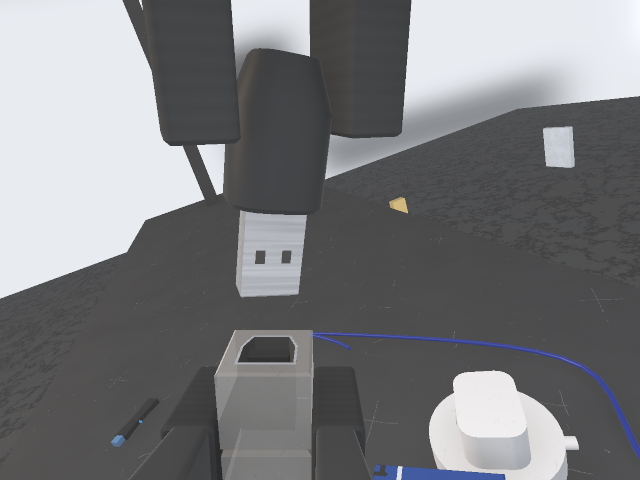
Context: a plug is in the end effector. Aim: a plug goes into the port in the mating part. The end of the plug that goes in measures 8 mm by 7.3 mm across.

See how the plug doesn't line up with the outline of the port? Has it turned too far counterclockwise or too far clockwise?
counterclockwise
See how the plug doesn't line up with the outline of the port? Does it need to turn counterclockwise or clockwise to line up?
clockwise
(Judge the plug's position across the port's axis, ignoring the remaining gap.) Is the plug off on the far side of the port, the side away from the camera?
No
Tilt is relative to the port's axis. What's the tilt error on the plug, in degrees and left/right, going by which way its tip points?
6.5° left
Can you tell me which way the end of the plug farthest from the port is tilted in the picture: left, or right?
Right
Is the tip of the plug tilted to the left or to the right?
The tip is tilted to the left.
